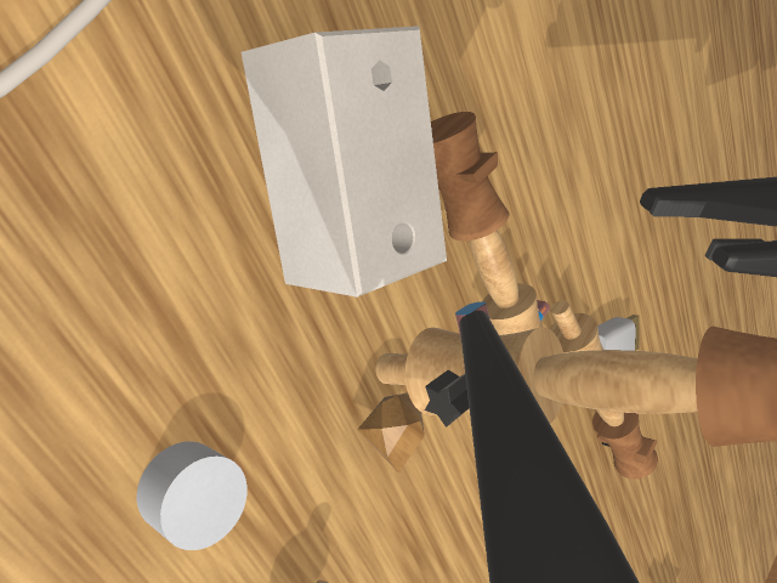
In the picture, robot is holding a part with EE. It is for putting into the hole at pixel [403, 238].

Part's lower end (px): (385,368)
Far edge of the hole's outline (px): (413,241)
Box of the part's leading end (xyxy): [375, 353, 395, 383]
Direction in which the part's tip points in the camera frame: [-0.75, 0.04, 0.66]
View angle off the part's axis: 48°
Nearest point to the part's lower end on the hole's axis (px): (420,239)
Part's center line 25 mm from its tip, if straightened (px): (481,396)
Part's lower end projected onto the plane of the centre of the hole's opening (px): (369,363)
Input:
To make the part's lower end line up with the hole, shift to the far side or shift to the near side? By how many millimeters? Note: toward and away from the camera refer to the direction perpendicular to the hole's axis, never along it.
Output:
3 mm to the far side
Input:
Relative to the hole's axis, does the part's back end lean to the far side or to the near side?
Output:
Far side
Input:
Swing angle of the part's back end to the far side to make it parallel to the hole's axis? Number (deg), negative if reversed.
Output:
-3
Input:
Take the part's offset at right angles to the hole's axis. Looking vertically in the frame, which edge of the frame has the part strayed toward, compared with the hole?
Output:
The bottom edge
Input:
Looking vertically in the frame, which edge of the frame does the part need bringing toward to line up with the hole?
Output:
The top edge
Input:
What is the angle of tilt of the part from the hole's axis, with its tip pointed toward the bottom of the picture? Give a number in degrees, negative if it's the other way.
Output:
9
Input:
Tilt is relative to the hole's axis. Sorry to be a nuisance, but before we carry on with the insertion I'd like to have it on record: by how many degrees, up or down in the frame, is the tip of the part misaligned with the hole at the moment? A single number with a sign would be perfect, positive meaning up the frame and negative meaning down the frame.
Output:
-9°
